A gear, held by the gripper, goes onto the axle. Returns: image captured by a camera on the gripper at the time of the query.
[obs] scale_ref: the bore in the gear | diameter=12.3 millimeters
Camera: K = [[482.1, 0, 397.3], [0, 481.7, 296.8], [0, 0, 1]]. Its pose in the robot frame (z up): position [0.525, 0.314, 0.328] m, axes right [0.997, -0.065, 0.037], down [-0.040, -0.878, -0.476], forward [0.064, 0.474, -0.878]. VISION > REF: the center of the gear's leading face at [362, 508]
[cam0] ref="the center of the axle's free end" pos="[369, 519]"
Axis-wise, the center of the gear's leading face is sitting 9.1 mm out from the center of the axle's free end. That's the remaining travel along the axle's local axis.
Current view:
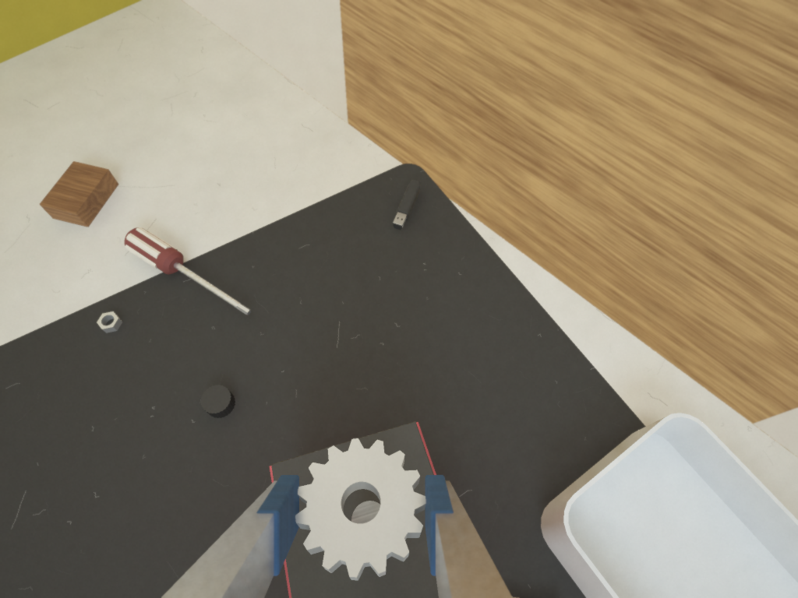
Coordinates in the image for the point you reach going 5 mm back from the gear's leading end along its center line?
[361, 505]
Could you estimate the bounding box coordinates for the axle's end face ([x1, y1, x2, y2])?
[351, 500, 387, 539]
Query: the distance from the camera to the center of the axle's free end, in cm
17.9 cm
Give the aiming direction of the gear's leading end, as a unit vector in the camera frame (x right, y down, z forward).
[-0.02, 0.58, 0.81]
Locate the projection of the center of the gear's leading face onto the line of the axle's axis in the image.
[368, 513]
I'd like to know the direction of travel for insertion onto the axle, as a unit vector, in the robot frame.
[0.03, -0.12, -0.99]
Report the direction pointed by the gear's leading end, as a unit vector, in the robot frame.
[0.01, -0.12, -0.99]
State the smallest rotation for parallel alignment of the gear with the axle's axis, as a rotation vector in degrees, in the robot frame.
[0, -1, 0]
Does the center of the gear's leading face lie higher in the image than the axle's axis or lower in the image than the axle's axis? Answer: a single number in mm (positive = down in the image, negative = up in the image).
-2
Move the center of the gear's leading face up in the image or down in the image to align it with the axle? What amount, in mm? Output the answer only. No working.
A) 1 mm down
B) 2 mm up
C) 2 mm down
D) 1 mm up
C
